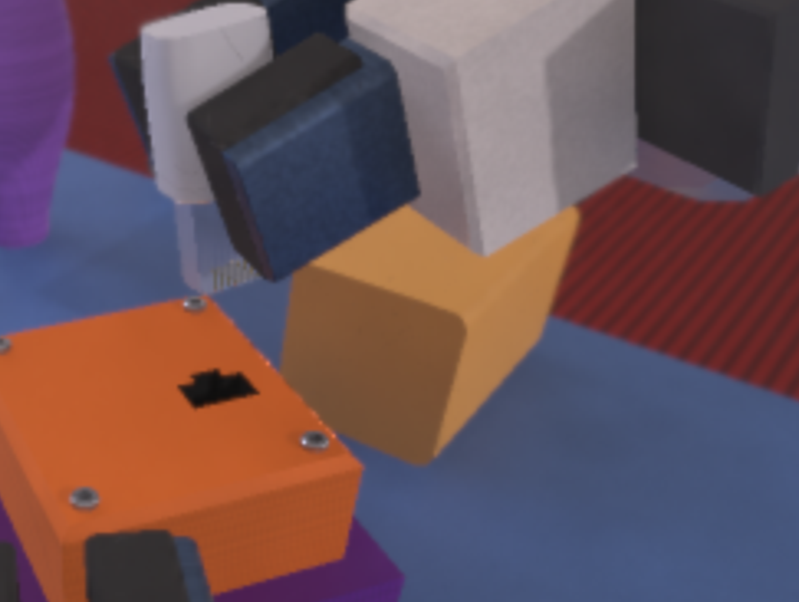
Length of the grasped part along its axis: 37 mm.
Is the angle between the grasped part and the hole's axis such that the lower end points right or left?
right

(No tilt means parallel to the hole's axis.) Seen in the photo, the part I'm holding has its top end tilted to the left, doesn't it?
Yes

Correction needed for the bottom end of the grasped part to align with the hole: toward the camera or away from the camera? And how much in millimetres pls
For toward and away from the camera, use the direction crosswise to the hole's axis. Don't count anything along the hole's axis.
0 mm

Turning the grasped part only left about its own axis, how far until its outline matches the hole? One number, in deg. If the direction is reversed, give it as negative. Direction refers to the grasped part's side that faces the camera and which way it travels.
0

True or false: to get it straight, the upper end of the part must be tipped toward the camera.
True

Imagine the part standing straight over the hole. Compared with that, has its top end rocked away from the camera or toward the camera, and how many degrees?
Away from the camera, 4 degrees.
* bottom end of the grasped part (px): (227, 278)
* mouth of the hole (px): (218, 389)
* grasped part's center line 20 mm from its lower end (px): (215, 148)
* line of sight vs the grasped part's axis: 65°
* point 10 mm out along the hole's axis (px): (223, 338)
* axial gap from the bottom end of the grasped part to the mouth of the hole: 21 mm
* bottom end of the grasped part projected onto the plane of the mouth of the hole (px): (217, 390)
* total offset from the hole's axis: 0 mm
